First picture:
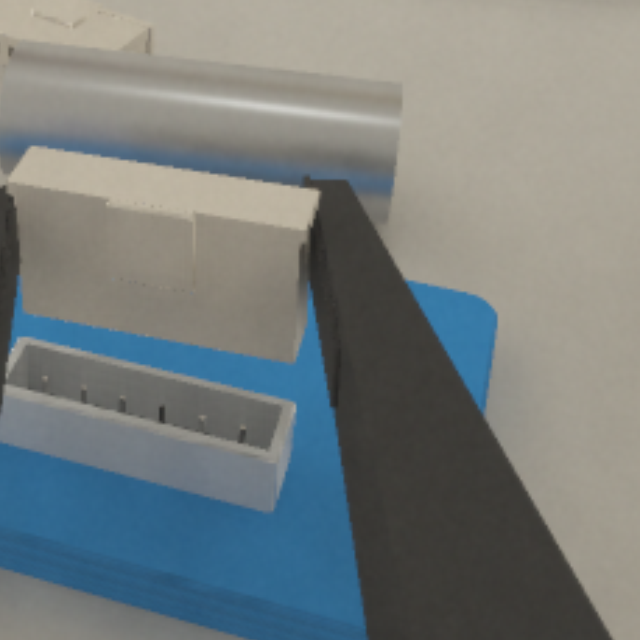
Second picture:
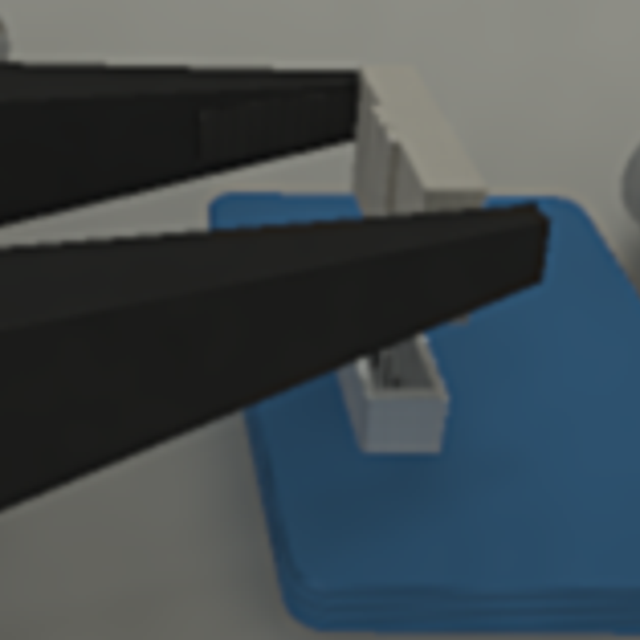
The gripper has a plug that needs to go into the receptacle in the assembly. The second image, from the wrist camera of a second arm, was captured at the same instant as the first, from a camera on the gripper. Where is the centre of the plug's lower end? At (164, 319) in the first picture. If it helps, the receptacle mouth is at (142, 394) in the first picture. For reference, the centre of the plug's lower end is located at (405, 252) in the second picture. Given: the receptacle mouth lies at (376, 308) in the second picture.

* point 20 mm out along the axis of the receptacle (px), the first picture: (145, 285)
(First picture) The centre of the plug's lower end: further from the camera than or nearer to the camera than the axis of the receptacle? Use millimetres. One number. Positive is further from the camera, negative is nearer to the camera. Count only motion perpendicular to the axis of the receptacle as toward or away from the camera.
2.4
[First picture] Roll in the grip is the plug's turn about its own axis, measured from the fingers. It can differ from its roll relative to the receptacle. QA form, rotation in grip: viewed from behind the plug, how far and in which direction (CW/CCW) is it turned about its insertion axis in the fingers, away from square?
17° CW
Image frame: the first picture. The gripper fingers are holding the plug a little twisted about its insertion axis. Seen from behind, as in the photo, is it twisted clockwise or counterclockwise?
Clockwise
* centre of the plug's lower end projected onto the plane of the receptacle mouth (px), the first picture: (161, 383)
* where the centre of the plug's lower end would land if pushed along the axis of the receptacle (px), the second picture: (397, 316)
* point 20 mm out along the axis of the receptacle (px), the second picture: (388, 202)
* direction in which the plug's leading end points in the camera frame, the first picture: [0.02, 0.86, 0.50]
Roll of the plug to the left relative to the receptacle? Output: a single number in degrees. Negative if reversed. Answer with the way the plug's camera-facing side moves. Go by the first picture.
-1
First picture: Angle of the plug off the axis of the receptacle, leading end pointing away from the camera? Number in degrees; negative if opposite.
-1
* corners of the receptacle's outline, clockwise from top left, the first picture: (26, 343), (283, 405), (268, 450), (3, 383)
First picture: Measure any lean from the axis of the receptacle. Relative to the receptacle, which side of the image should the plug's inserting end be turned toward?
Left
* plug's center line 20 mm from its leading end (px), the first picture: (161, 203)
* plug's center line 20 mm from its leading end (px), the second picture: (417, 138)
